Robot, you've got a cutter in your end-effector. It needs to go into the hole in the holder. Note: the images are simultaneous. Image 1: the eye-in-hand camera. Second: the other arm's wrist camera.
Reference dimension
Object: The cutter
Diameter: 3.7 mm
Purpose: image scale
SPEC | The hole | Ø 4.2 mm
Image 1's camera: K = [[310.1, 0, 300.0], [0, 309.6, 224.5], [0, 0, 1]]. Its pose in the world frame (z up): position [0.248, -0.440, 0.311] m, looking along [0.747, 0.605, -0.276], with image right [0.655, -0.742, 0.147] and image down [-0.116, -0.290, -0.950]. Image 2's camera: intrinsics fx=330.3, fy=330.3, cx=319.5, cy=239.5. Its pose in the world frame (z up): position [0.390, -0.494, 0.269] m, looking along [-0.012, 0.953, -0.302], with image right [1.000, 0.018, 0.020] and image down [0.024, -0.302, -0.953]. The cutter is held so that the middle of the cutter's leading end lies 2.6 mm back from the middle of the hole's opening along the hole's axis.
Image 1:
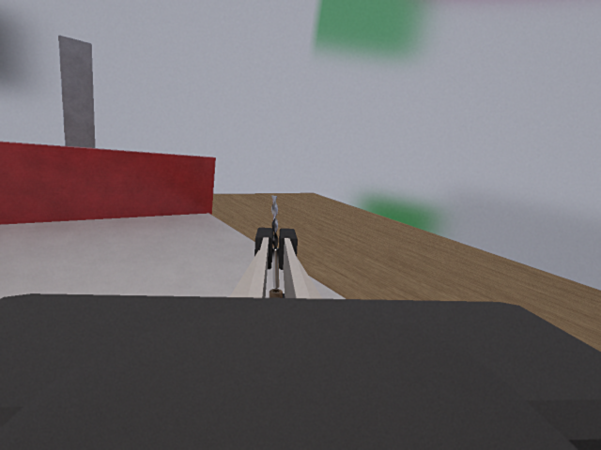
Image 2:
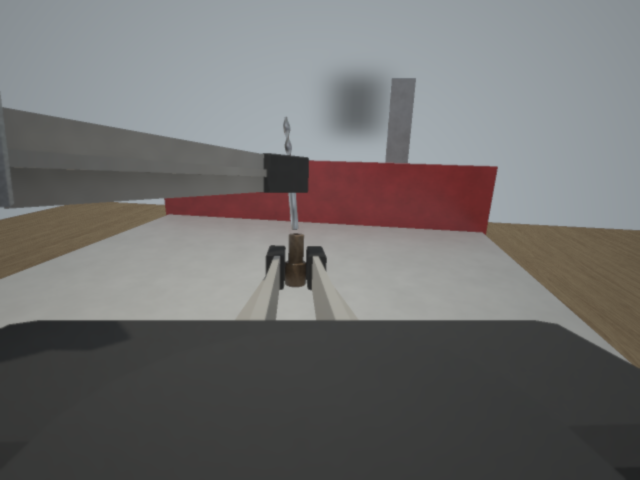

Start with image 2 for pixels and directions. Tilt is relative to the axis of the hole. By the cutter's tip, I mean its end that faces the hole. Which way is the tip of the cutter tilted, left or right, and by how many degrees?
Right, 6 degrees
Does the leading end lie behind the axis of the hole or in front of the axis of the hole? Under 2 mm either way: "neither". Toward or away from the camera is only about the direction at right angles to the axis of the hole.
neither
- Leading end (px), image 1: (276, 287)
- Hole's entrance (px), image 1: (276, 290)
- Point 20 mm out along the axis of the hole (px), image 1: (277, 259)
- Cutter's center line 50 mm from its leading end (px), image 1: (274, 207)
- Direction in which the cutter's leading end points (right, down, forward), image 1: [0.00, 0.96, 0.27]
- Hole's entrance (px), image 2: (296, 234)
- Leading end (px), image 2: (295, 229)
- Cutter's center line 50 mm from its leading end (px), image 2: (286, 130)
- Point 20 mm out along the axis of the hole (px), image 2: (297, 196)
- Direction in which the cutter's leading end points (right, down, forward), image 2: [0.07, 0.98, 0.19]
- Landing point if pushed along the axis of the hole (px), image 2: (294, 234)
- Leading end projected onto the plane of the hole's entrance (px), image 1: (276, 291)
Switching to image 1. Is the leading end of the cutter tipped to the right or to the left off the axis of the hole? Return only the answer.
Right
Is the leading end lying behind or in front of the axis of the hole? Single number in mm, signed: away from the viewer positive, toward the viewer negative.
-1
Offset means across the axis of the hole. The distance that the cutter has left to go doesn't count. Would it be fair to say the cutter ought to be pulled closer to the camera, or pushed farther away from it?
pushed
